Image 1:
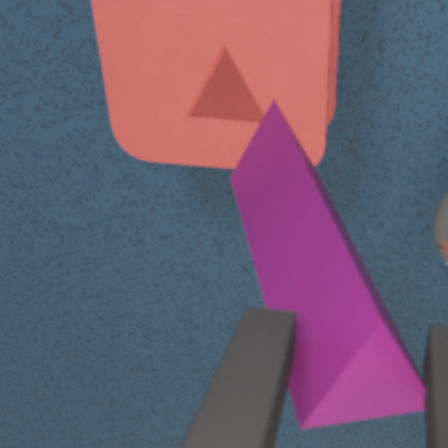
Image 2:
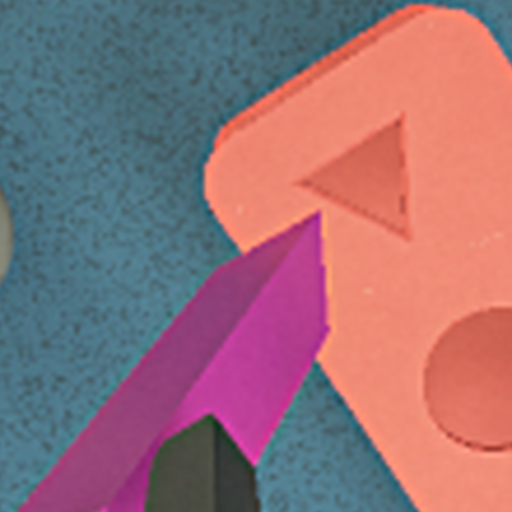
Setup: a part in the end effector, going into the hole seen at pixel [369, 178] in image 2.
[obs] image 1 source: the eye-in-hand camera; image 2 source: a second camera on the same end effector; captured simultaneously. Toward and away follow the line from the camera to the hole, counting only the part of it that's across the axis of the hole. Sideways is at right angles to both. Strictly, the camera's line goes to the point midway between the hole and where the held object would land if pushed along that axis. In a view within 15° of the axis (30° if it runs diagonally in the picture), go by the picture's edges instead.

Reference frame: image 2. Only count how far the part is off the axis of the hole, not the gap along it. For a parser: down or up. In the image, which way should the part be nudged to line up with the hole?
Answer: up
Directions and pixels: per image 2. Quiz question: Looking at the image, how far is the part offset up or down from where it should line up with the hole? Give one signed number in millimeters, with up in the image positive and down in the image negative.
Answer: -11 mm
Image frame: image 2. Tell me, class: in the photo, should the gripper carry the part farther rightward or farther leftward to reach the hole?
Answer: It should carry it farther rightward.
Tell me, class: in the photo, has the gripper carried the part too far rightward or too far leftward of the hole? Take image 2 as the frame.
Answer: It has carried it too far leftward.
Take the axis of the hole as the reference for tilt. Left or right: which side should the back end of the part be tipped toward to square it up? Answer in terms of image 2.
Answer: Right
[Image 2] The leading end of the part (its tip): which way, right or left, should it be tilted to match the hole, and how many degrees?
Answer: Left, 16°
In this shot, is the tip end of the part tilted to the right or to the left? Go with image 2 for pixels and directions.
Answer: It's tilted to the right.
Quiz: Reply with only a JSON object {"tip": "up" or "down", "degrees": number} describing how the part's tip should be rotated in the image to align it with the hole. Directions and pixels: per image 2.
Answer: {"tip": "down", "degrees": 10}
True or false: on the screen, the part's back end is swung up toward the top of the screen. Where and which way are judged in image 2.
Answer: False
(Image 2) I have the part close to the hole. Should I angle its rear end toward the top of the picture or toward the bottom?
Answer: Top
